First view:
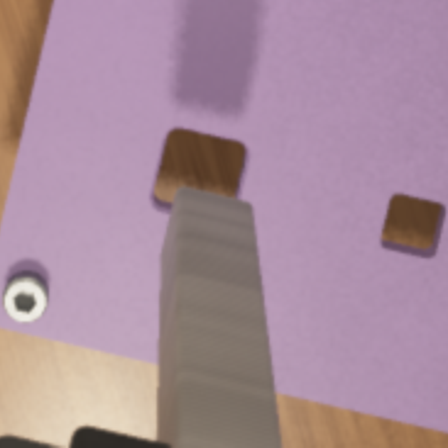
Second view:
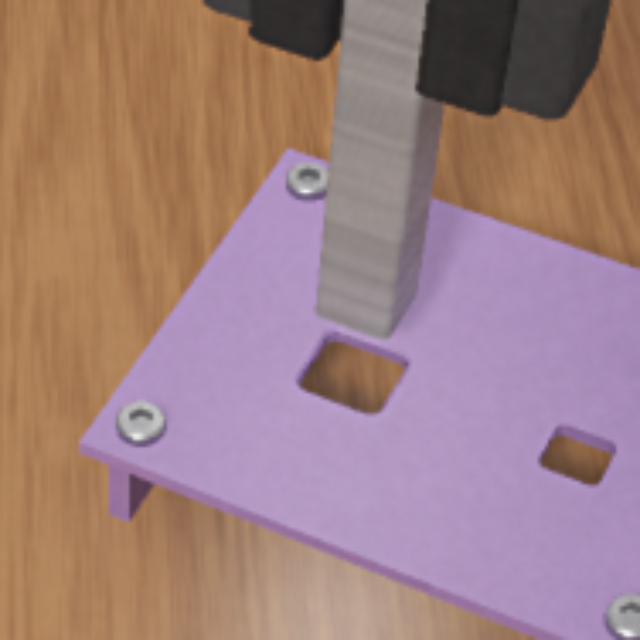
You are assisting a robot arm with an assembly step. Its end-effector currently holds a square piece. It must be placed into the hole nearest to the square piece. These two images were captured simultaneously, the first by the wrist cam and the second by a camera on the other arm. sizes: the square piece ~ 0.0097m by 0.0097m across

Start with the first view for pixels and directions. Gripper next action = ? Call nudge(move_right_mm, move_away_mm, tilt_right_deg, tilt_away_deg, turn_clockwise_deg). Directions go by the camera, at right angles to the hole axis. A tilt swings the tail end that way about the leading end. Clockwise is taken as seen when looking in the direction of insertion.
nudge(-0.5, 0.1, 0, 0, 0)
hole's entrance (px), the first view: [200, 176]
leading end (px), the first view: [206, 231]
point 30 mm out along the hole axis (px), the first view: [207, 338]
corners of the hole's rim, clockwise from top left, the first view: [169, 126], [250, 145], [230, 225], [150, 206]
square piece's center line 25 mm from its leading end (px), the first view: [214, 389]
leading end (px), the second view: [366, 303]
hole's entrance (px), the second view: [353, 370]
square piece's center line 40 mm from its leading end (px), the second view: [397, 40]
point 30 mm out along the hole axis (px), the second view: [375, 193]
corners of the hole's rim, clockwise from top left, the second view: [331, 326], [412, 356], [376, 416], [293, 384]
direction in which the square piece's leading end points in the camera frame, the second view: [0.02, 0.63, 0.78]
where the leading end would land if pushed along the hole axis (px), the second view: [357, 370]
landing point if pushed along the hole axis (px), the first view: [203, 175]
